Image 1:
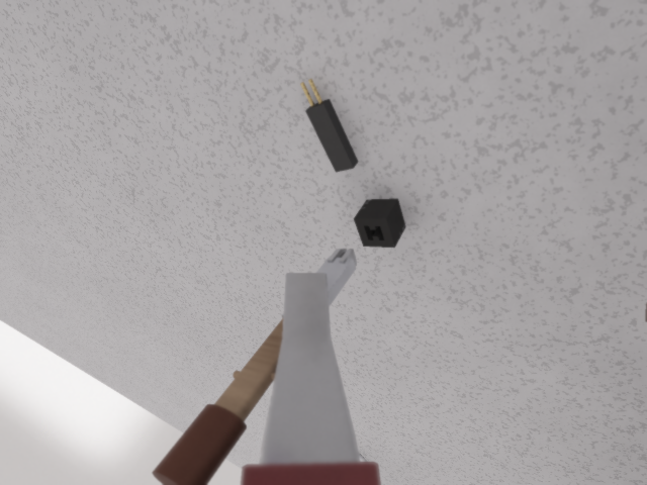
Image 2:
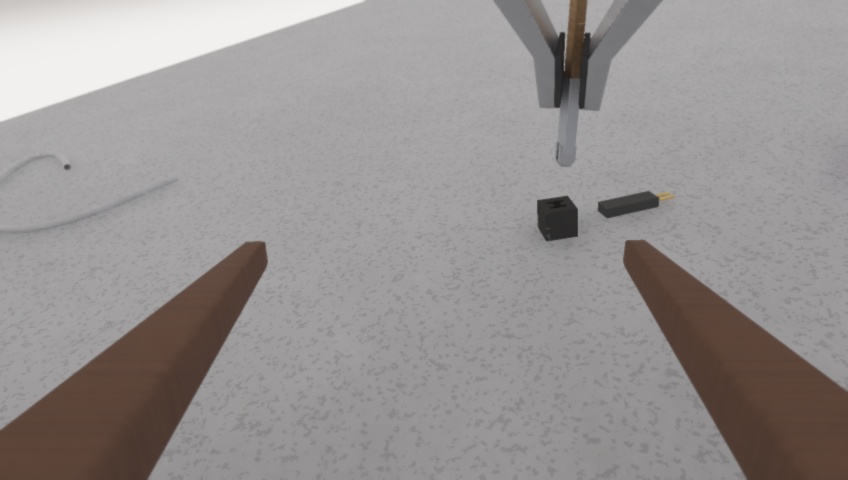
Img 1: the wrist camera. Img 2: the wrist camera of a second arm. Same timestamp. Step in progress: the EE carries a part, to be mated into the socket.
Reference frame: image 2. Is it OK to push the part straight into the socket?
Not yet. Tilt the part's tail end 5° left, pivoting on its tip. Move the part 3.1 mm left and 2.7 mm closer to the camera. Then push it straight in.
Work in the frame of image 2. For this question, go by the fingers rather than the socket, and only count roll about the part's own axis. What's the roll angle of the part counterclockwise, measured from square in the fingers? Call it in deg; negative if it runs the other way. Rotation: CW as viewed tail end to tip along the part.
22
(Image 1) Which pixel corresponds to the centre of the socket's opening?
[374, 233]
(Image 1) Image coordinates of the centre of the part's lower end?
[349, 252]
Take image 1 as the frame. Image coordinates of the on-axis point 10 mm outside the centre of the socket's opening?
[363, 250]
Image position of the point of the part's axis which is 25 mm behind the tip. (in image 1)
[313, 300]
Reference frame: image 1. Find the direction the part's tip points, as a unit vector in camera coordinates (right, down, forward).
[0.47, -0.56, 0.68]
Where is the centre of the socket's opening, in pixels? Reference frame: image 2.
[556, 204]
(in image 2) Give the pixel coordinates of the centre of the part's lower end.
[564, 165]
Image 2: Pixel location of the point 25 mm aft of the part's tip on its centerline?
[569, 102]
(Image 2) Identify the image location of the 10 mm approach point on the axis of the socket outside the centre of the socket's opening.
[556, 181]
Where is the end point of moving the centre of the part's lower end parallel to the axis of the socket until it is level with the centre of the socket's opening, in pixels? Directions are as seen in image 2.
[564, 201]
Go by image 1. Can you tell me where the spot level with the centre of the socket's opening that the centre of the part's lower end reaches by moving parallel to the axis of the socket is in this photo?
[367, 225]
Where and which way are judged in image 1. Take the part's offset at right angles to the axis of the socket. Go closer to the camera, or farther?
Farther.
